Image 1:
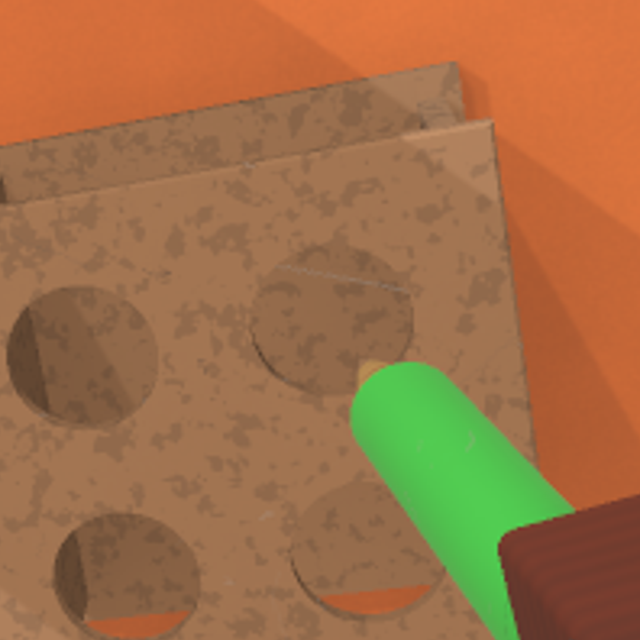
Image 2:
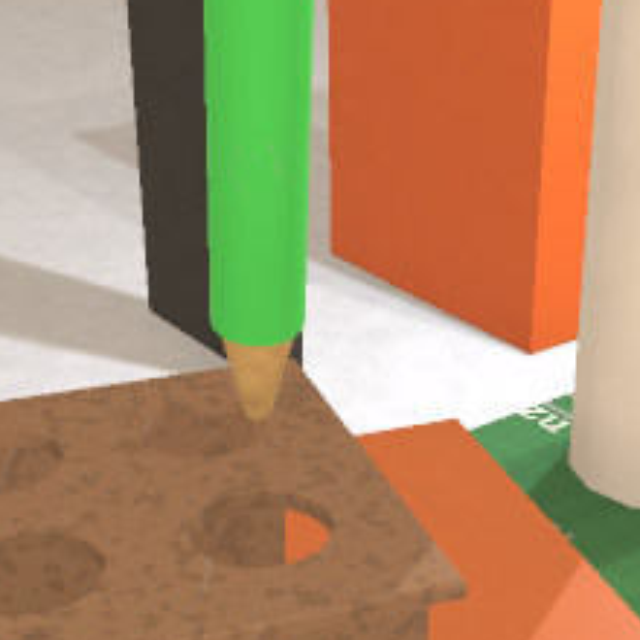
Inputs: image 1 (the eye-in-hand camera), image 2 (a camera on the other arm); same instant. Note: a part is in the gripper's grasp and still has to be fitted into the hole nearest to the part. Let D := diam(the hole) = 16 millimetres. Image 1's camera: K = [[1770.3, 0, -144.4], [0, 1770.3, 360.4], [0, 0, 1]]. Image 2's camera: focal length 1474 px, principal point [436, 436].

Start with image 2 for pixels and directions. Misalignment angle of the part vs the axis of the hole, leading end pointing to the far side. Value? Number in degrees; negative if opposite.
11
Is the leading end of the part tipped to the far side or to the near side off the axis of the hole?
Far side
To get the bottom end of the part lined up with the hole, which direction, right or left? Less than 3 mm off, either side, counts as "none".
none
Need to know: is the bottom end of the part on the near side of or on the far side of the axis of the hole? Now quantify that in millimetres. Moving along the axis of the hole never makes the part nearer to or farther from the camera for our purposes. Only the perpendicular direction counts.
Near side, 2.6 mm
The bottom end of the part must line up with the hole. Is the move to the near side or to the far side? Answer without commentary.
Far side
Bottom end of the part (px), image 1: [363, 362]
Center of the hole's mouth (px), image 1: [331, 321]
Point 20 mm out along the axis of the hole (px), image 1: [336, 383]
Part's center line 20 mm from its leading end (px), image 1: [419, 431]
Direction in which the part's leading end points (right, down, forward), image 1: [0.04, -0.29, 0.96]
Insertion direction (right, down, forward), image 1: [0.22, -0.30, 0.93]
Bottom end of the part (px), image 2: [257, 440]
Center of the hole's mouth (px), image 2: [261, 528]
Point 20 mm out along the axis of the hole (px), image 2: [255, 366]
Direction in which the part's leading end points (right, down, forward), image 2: [-0.08, 0.78, 0.62]
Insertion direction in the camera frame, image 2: [-0.02, 0.88, 0.47]
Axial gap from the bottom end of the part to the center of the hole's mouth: 12.6 mm
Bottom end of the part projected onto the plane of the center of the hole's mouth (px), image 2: [261, 540]
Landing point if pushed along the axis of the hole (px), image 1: [358, 324]
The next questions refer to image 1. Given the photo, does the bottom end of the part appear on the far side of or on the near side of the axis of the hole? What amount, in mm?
Far side, 0.7 mm
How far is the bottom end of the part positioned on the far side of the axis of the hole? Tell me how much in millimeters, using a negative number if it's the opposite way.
0.7
